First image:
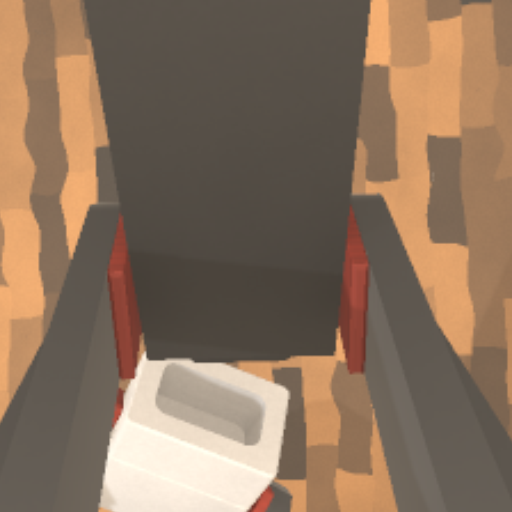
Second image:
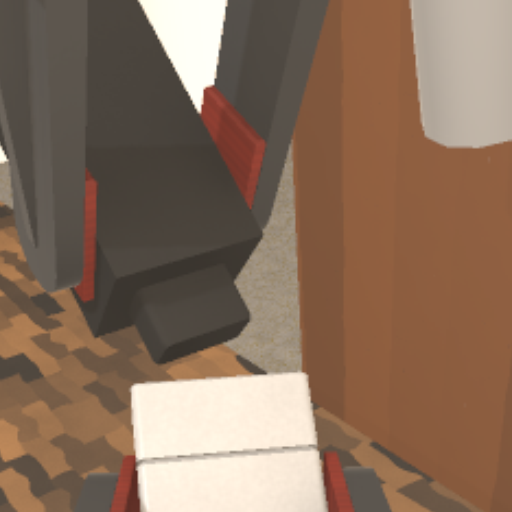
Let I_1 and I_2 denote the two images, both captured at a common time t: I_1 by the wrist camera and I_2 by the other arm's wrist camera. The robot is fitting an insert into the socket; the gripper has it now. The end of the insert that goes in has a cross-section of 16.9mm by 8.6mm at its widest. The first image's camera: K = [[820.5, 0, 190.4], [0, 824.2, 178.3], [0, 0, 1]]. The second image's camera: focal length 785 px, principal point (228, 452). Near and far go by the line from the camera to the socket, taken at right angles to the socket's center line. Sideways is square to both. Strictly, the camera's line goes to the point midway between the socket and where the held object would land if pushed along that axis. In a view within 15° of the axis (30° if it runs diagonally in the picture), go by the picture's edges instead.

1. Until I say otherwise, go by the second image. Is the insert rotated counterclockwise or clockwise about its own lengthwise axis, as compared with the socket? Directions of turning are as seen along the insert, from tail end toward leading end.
Counterclockwise
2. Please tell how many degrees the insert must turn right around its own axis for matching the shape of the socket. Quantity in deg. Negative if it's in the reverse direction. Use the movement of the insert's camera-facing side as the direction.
-13
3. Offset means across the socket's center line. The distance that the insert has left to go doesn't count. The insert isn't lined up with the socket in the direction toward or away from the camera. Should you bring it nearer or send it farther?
Nearer
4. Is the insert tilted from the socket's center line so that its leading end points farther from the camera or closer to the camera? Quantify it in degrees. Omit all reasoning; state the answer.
Farther, 7°
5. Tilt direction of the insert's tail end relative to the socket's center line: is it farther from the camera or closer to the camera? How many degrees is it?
Closer, 7°
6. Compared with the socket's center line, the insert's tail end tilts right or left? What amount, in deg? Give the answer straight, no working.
Left, 20°
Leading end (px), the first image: (239, 340)
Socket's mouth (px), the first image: (211, 403)
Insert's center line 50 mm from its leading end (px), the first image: (230, 88)
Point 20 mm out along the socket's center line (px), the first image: (254, 334)
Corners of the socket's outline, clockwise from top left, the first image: (167, 359), (267, 398), (258, 450), (151, 408)
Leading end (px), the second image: (204, 342)
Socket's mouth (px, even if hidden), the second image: (215, 398)
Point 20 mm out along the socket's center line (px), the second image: (201, 282)
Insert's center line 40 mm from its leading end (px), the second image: (101, 140)
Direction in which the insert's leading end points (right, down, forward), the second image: [0.44, 0.89, -0.14]
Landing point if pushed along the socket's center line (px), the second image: (212, 409)
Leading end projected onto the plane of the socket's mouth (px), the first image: (216, 379)
